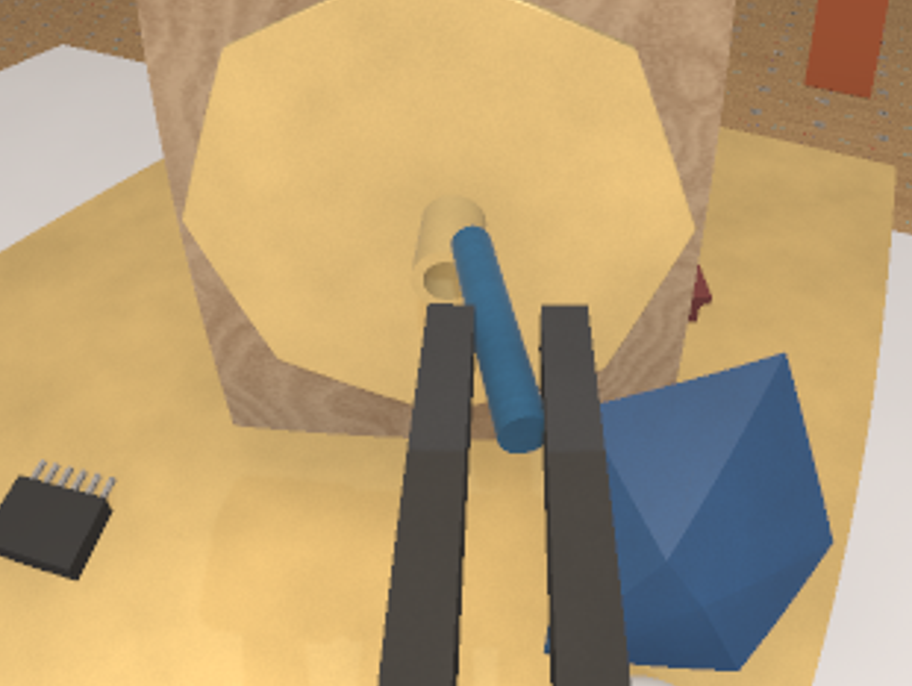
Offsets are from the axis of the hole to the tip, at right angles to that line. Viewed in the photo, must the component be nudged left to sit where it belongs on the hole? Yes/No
Yes

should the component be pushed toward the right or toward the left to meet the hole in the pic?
toward the left

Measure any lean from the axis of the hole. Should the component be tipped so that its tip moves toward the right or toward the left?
Its tip should move toward the right.

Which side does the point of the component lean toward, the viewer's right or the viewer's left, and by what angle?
The viewer's left, 11°

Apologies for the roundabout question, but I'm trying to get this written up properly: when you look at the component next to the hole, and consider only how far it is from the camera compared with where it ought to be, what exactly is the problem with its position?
It's too close to the camera

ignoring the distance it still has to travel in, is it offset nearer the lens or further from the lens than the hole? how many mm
nearer the lens, 11 mm
